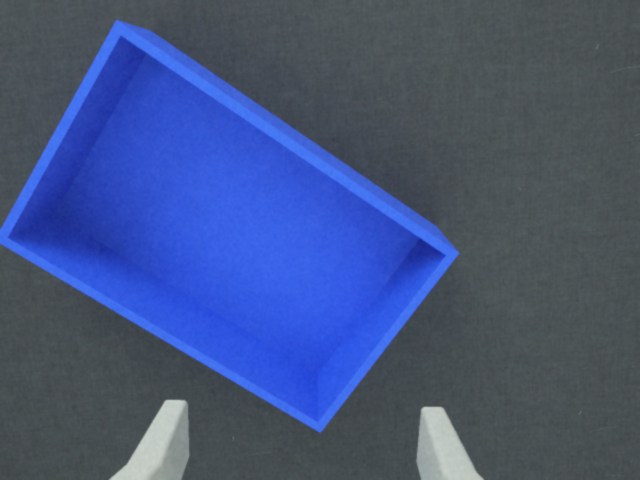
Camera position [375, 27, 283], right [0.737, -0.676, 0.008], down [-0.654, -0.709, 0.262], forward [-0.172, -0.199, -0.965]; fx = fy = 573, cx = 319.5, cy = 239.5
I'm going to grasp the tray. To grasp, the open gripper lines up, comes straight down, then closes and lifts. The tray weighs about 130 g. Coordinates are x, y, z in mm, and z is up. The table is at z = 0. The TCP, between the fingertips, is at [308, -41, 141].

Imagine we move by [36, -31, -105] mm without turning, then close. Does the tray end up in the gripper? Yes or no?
Yes
